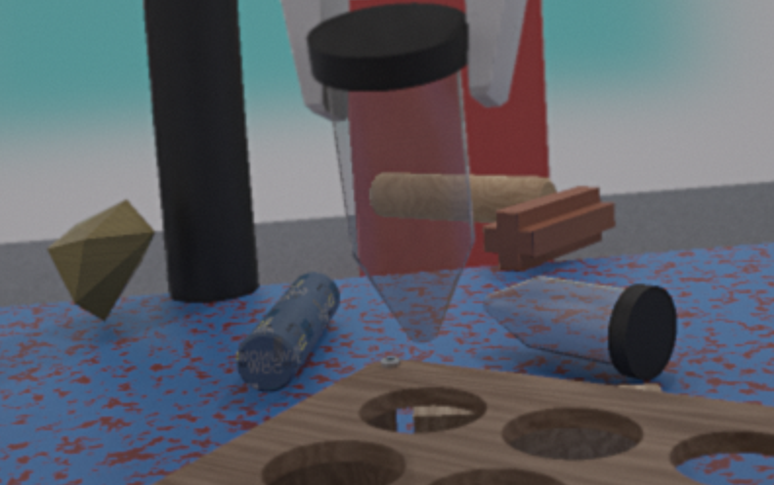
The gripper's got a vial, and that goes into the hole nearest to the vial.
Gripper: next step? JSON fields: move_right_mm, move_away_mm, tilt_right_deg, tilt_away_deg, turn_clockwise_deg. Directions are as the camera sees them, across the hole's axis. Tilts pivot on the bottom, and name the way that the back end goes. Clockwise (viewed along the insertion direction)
{"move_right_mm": -1.1, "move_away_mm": 5.3, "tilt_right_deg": 3, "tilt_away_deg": 18, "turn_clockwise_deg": 0}

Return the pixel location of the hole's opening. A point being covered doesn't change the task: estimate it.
(422, 408)

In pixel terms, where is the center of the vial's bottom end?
(423, 334)

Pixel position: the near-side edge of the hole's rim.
(424, 433)

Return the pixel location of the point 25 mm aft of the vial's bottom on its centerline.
(411, 231)

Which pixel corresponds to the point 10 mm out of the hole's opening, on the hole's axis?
(419, 364)

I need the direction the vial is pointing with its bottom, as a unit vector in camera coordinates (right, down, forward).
[0.12, 0.89, 0.44]

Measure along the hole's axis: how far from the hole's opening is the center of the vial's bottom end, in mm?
18.4 mm

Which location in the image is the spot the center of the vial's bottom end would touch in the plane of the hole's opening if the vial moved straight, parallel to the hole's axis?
(428, 417)
